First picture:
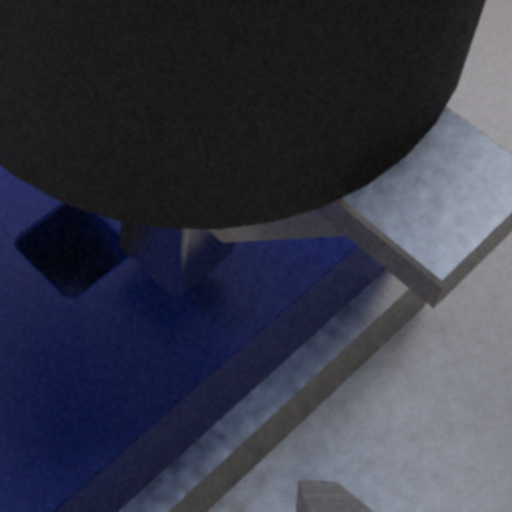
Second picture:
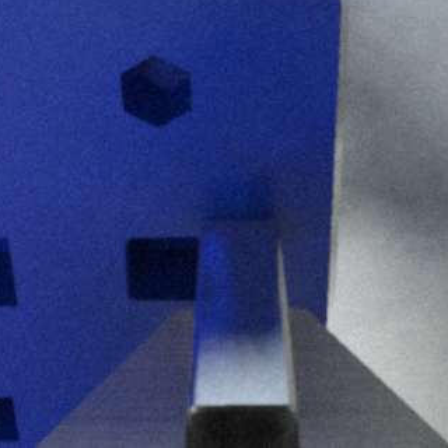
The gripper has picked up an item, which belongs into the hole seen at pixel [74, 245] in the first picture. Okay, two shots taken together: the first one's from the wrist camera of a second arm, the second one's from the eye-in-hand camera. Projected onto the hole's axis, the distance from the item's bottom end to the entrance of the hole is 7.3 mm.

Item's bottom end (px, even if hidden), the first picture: (176, 247)
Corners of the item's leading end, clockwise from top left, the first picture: (120, 245), (176, 200), (232, 250), (176, 298)
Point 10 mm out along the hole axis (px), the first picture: (74, 214)
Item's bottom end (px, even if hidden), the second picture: (240, 251)
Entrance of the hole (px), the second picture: (166, 271)
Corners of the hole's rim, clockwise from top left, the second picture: (125, 239), (203, 238), (205, 302), (130, 302)
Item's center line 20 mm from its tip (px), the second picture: (241, 328)
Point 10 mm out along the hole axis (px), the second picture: (161, 304)
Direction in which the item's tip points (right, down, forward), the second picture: [-0.01, -0.38, 0.92]
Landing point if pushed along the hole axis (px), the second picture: (239, 229)
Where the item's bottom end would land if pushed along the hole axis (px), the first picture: (173, 269)
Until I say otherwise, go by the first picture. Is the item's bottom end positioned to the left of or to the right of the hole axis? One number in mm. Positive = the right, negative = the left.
18
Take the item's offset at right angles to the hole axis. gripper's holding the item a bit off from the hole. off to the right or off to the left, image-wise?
to the right
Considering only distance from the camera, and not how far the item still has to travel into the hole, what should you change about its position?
Move it farther from the camera
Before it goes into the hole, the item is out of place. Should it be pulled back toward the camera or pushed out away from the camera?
Pushed out
